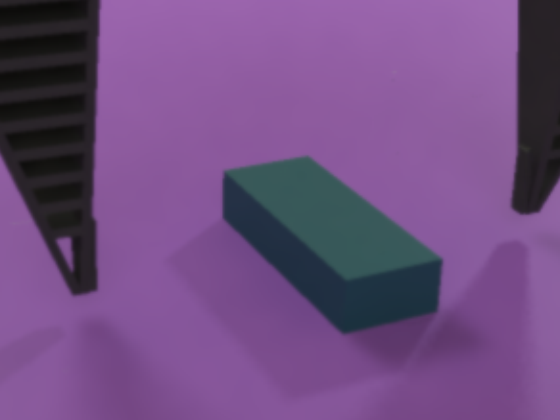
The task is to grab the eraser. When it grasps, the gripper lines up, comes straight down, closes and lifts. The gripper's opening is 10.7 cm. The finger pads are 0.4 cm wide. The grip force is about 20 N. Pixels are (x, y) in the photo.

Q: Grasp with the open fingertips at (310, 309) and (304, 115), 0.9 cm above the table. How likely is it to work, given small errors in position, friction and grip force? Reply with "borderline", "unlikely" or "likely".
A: borderline
